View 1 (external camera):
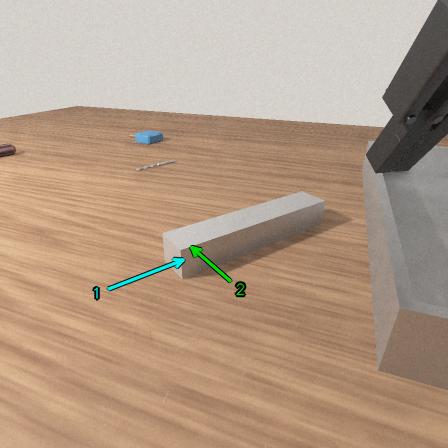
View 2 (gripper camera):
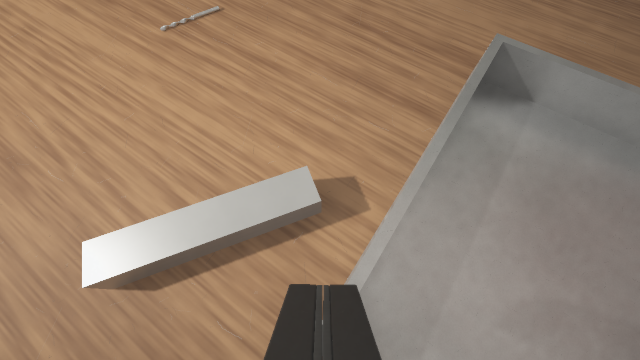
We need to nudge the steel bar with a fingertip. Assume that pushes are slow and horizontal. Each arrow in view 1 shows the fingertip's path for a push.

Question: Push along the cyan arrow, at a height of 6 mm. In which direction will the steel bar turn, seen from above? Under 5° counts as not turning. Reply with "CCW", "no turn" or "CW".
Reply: no turn

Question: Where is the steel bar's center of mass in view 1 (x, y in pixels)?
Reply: (251, 228)
